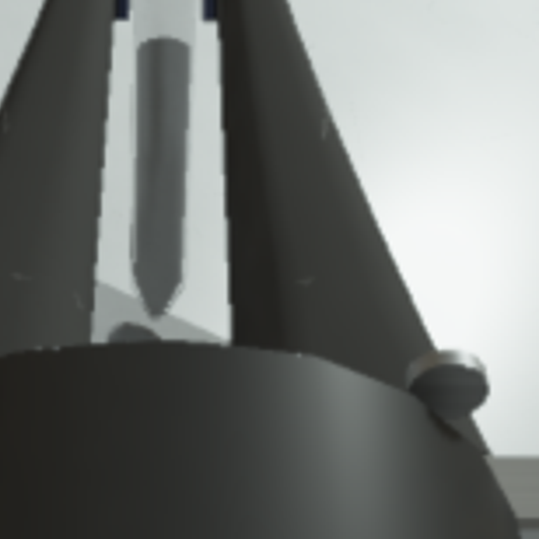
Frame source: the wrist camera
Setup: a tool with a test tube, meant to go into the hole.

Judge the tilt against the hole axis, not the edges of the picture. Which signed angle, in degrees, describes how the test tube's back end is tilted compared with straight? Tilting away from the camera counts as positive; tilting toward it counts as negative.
-7°
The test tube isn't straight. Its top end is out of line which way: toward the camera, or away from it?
toward
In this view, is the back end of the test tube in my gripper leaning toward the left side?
Yes
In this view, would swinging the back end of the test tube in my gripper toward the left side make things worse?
Yes
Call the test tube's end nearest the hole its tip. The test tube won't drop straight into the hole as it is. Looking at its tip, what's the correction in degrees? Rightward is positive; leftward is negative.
-18°
